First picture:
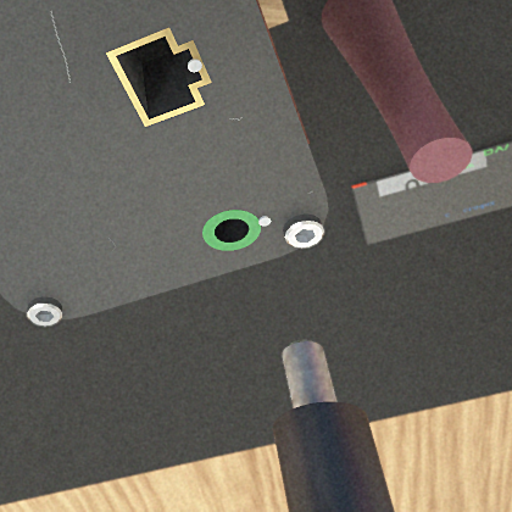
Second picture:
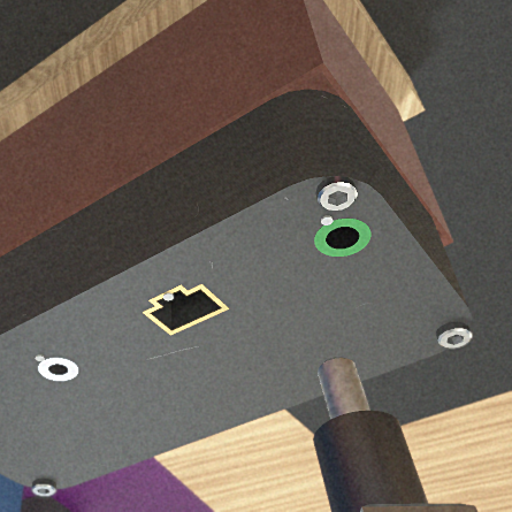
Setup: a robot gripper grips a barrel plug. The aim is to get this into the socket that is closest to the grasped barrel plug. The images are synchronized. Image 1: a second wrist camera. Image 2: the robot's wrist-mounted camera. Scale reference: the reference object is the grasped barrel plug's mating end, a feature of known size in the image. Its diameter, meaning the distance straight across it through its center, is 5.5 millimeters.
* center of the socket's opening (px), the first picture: (231, 230)
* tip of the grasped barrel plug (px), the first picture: (301, 347)
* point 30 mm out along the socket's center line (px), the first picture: (266, 385)
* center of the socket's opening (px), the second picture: (342, 237)
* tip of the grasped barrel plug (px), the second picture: (334, 364)
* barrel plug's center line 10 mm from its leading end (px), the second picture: (354, 427)
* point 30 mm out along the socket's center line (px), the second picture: (381, 386)
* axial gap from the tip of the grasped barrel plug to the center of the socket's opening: 28 mm
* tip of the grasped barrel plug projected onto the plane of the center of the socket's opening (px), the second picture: (305, 226)
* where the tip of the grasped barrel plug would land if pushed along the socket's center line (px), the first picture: (261, 204)

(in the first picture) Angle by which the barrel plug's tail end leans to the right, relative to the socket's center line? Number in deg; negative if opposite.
-1.6

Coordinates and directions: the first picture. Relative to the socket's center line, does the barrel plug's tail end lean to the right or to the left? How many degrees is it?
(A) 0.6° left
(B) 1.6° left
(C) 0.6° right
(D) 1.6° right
B

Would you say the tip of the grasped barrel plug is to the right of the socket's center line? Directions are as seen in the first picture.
yes

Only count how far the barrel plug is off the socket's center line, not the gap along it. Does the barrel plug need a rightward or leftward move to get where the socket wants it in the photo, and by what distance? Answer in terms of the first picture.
Leftward, 6 mm

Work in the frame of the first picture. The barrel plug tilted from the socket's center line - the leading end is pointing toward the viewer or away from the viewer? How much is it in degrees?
toward, 4.1°

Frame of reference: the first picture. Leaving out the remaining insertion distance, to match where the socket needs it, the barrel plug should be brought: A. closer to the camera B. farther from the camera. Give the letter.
B

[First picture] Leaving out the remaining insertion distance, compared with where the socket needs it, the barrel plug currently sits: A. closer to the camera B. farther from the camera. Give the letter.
A
